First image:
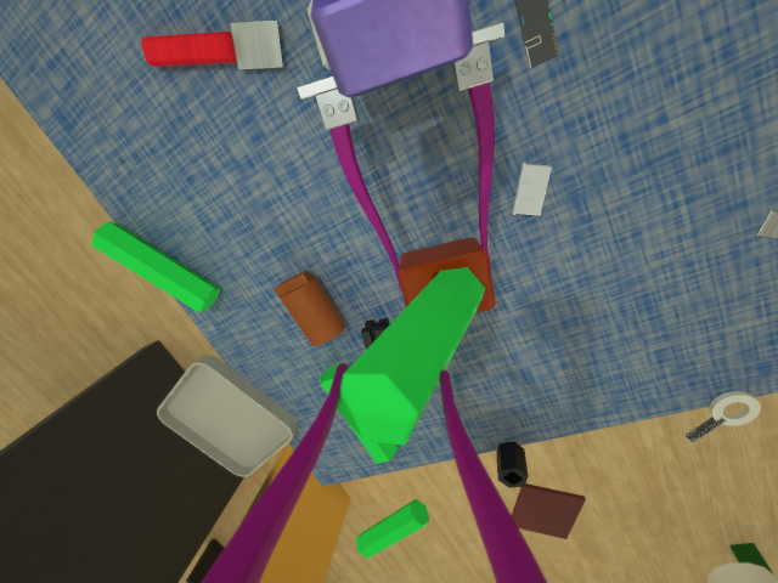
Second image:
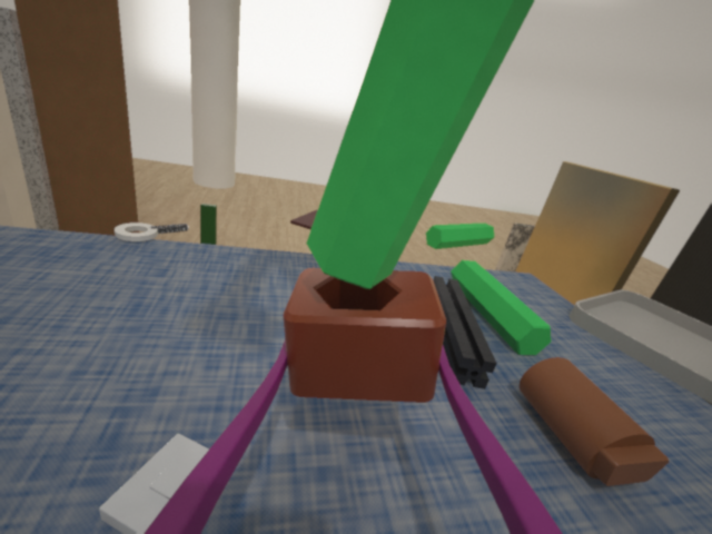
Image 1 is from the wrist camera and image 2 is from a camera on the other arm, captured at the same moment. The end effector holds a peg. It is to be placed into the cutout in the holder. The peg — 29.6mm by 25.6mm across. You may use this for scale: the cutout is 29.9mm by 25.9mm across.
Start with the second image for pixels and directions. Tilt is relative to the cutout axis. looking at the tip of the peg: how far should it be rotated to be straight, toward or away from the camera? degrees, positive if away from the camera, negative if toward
-6°

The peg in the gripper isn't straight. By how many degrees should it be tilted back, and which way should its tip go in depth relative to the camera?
6°, tip toward the camera

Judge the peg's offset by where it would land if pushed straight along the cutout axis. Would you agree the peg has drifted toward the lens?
Yes

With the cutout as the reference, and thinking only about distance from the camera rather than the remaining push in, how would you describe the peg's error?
Closer to the camera than the target

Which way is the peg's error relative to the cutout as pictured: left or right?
Left

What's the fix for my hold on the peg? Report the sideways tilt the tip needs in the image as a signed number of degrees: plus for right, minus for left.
20°

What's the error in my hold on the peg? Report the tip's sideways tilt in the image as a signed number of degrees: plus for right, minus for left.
-20°

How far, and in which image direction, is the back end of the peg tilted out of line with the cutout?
20° to the right
